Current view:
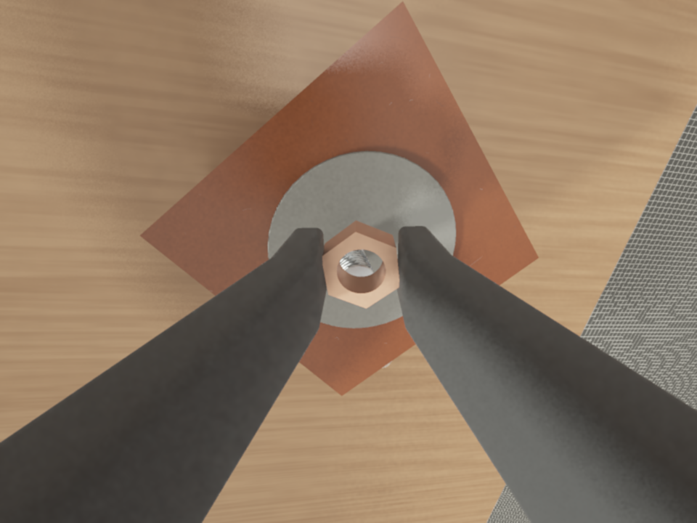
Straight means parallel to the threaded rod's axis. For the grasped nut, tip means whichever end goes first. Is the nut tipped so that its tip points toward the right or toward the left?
Its tip points toward the right.
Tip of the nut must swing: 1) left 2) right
1
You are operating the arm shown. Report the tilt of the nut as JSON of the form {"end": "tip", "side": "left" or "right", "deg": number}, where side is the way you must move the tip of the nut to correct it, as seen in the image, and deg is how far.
{"end": "tip", "side": "left", "deg": 9}
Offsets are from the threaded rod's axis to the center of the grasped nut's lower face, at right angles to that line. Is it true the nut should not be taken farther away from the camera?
No
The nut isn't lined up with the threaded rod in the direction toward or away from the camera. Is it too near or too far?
Too near
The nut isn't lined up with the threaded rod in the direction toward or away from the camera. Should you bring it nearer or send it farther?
Farther
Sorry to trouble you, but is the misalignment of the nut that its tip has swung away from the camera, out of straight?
Yes
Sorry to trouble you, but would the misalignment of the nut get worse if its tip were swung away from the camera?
Yes
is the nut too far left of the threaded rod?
no
